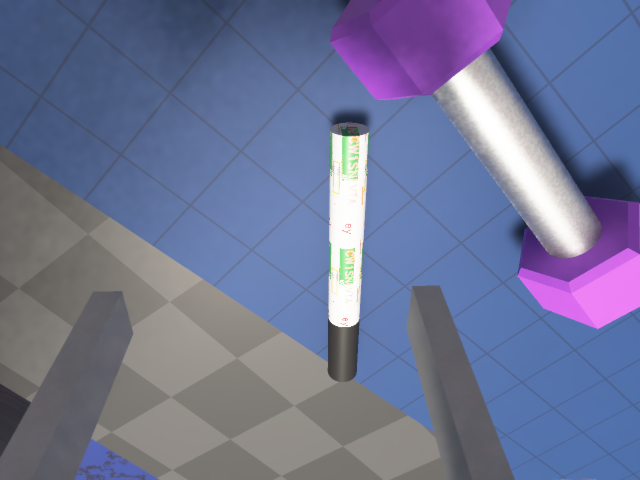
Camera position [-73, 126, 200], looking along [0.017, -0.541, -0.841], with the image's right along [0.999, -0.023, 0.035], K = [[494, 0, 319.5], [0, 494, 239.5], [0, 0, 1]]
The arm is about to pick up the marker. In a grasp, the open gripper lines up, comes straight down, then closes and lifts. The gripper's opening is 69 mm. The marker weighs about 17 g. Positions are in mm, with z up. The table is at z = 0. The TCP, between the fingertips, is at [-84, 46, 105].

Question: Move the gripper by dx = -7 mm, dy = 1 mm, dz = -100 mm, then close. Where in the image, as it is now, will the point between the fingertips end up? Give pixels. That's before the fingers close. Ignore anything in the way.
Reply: [265, 147]

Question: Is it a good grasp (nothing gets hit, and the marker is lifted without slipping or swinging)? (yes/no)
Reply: no

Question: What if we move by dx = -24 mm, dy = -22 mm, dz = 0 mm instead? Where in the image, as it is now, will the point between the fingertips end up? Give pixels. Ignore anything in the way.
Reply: [187, 372]

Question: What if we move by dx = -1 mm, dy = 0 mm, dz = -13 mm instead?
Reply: [266, 275]

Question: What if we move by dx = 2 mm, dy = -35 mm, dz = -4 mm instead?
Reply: [287, 389]

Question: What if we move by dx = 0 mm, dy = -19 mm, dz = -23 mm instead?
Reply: [278, 304]

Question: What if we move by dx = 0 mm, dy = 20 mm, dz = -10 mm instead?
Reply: [265, 216]

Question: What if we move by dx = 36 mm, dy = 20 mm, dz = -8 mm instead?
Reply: [414, 215]

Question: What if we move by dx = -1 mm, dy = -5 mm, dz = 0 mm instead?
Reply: [269, 323]

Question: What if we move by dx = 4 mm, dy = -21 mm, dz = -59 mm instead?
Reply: [292, 246]
